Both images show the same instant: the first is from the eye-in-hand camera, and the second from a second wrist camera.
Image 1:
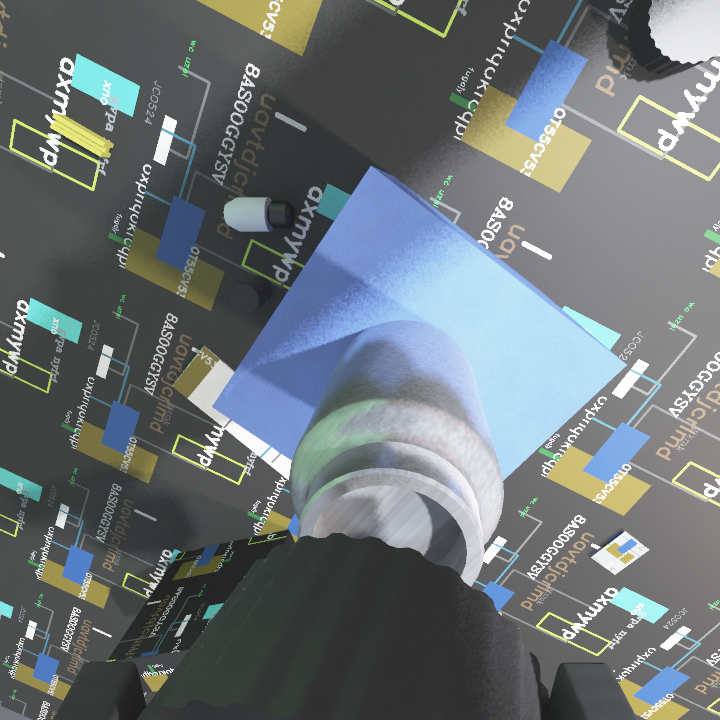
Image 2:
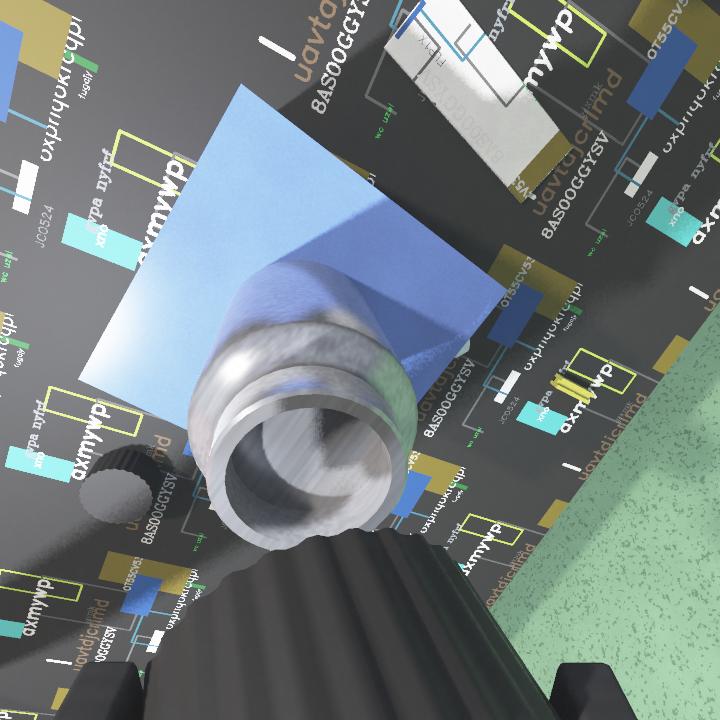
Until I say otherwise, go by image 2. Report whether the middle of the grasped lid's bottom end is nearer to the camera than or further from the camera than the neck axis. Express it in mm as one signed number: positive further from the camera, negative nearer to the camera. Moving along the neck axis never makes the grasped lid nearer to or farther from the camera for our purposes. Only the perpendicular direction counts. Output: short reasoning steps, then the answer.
Image 2: leading end at (321, 656), neck at (310, 480)
Image 1: leading end at (375, 671), neck at (388, 550)
Let g be the gap along the axis, d the offset away from image 2's camera, and s the offset to the right in image 2
s ≈ -0.2 mm
In image 2 it looks 23.4 mm out along the axis: 0.61 g + 0.79 d = 23.4
In image 1 it looks 15.7 mm out along the axis: 0.68 g - 0.73 d + 0.05 s = 15.7
Solving: g = 30.0 mm, d = 6.4 mm
Answer: 6.4
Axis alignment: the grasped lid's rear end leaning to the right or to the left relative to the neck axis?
Right
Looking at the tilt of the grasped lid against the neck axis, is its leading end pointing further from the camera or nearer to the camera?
Nearer
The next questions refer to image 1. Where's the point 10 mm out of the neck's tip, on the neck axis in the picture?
(384, 590)
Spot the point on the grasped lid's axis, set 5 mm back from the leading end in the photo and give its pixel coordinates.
(364, 706)
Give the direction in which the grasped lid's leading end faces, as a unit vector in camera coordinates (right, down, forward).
[0.32, -0.30, 0.90]
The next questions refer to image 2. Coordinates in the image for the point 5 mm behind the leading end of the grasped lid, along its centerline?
(332, 694)
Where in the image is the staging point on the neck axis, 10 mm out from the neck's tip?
(313, 517)
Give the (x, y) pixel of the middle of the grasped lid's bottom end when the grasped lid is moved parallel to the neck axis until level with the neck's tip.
(311, 507)
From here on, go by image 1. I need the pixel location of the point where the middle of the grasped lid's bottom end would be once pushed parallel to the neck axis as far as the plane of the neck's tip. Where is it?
(389, 524)
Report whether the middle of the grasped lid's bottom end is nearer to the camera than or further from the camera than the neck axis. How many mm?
6.5 mm nearer
